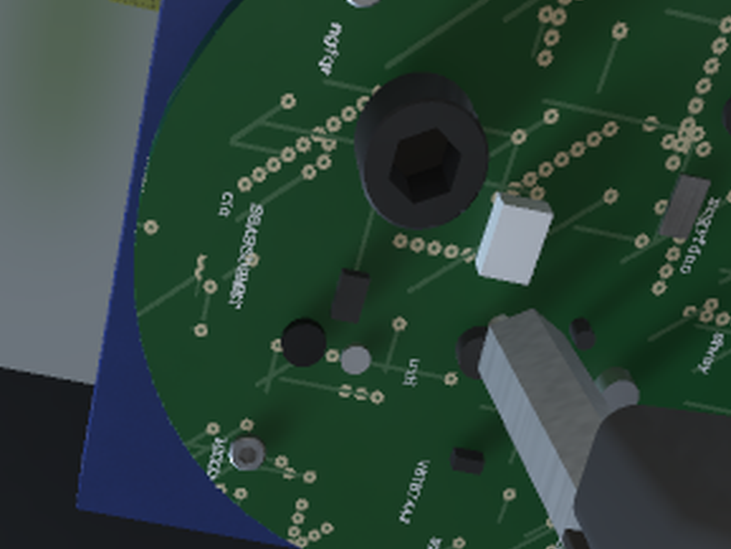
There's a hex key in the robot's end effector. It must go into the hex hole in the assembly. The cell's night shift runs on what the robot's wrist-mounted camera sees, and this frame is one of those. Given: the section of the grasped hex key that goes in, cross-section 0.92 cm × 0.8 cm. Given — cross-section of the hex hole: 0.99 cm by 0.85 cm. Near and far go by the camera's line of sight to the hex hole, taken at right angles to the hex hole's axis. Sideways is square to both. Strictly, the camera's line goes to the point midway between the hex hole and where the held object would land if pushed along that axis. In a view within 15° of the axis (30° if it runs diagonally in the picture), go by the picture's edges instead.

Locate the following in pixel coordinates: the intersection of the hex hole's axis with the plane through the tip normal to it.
[484, 346]
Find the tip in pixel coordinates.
[519, 349]
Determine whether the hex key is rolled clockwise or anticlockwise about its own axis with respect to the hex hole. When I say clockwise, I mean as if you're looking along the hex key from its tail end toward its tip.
Anticlockwise
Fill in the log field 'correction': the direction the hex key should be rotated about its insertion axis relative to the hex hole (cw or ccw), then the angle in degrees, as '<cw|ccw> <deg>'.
cw 3
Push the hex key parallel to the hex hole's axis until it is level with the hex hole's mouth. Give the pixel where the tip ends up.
[452, 169]
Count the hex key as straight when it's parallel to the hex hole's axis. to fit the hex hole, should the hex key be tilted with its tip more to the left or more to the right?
right
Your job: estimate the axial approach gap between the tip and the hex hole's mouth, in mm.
56.4 mm
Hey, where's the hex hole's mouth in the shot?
[424, 166]
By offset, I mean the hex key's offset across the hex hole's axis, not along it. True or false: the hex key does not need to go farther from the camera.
True
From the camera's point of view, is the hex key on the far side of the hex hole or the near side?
The far side
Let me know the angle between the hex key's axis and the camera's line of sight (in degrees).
25°
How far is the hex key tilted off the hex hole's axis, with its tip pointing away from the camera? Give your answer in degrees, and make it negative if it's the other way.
1
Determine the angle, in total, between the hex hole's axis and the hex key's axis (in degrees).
4°
